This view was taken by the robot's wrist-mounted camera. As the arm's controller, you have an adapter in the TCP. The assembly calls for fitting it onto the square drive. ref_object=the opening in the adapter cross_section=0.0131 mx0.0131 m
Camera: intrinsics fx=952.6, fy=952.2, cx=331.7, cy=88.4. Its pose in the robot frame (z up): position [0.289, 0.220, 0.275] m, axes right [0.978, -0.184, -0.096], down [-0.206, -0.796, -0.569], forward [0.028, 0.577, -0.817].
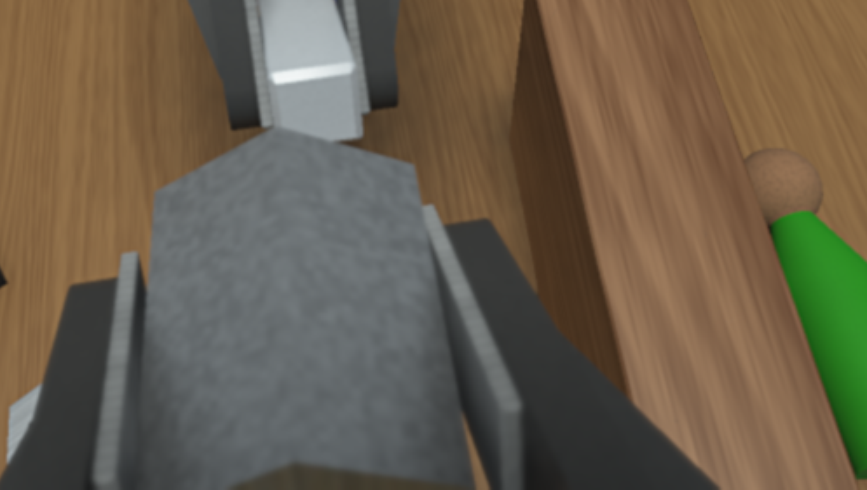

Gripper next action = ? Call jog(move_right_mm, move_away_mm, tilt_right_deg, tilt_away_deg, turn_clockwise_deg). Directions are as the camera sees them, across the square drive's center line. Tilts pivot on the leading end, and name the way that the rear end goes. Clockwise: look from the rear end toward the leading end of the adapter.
jog(5.6, 4.5, 4, -16, 0)
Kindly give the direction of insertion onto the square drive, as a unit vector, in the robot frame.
[0.00, 0.89, -0.45]
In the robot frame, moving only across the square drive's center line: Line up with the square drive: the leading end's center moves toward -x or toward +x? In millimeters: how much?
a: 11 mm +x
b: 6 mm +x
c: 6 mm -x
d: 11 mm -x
b
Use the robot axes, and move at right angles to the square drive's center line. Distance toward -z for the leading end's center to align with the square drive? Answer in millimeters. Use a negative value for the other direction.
4
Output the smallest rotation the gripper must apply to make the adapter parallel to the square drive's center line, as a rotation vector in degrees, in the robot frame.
[-15, 2, 4]
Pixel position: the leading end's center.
(291, 223)
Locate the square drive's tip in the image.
(317, 111)
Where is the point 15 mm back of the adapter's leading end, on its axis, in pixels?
(299, 342)
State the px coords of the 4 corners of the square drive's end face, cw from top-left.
(274, 83), (351, 72), (357, 138), (284, 148)
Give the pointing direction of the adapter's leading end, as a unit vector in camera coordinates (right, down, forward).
[-0.08, -0.68, 0.73]
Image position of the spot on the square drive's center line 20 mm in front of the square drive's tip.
(334, 187)
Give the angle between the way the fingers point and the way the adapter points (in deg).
20°
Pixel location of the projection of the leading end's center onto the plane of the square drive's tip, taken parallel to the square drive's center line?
(272, 91)
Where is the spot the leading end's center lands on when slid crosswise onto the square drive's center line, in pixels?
(347, 245)
